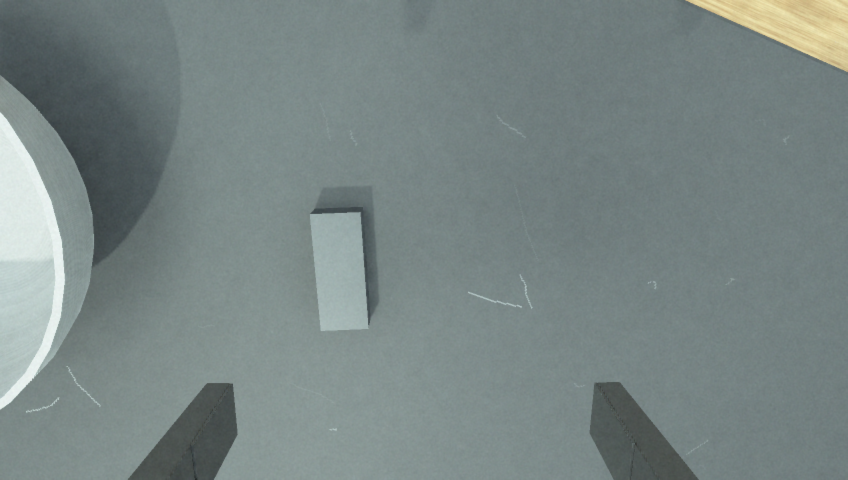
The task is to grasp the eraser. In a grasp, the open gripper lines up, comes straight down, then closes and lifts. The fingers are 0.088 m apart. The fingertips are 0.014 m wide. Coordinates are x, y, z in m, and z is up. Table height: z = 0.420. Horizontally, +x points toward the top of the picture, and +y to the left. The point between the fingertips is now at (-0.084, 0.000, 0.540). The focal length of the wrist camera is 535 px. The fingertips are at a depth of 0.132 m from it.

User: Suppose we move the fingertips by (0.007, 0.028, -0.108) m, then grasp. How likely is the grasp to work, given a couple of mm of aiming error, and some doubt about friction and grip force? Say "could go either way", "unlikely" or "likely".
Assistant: could go either way
